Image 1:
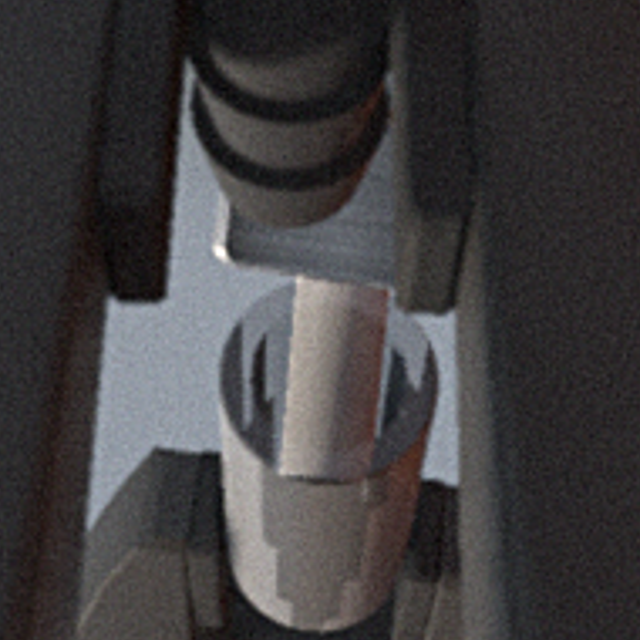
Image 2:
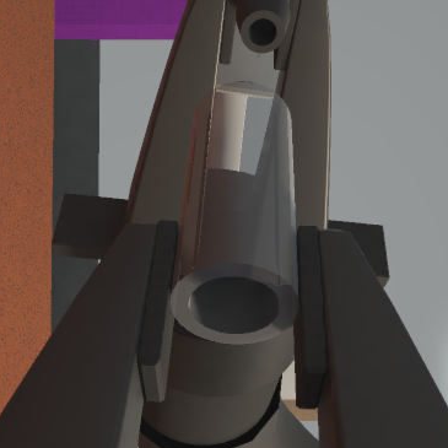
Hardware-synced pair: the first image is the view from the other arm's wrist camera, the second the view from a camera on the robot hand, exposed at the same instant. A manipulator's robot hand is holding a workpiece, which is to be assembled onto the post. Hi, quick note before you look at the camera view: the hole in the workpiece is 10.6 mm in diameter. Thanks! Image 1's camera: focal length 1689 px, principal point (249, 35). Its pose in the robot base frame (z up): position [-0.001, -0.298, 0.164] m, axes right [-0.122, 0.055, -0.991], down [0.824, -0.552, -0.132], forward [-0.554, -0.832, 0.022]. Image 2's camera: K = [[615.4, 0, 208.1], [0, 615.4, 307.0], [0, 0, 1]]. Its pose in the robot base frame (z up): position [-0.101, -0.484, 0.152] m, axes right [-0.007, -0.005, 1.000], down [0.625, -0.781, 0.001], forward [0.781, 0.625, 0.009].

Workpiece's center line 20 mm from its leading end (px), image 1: (321, 478)
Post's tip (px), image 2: (262, 32)
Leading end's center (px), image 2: (242, 124)
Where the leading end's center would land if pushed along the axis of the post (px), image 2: (246, 32)
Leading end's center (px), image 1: (328, 376)
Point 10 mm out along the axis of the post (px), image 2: (262, 62)
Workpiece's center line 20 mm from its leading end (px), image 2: (238, 215)
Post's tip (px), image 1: (288, 162)
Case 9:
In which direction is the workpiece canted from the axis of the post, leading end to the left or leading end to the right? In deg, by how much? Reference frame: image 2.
0 degrees
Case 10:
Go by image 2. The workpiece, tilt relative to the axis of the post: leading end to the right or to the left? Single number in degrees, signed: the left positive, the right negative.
0
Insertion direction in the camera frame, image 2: [0.06, -0.78, 0.62]
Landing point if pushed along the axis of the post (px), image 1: (344, 168)
